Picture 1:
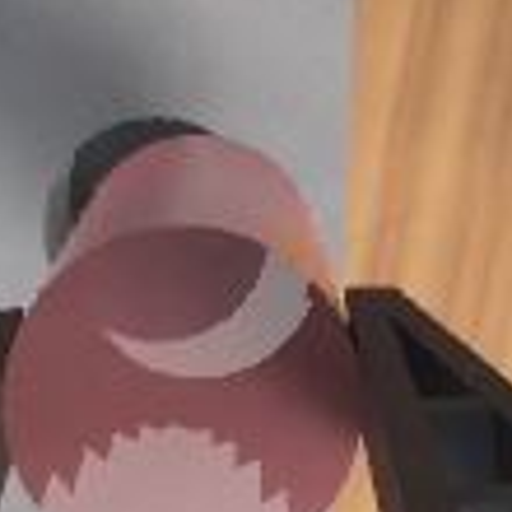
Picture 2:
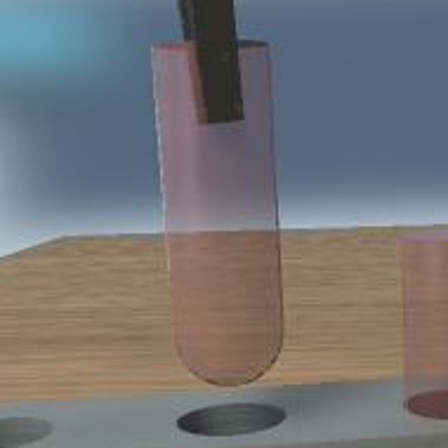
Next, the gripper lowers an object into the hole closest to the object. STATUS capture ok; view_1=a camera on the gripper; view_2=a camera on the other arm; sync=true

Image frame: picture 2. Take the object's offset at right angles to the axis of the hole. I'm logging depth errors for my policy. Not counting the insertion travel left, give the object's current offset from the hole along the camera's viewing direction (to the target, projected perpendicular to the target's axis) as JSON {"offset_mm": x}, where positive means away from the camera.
{"offset_mm": -4.3}
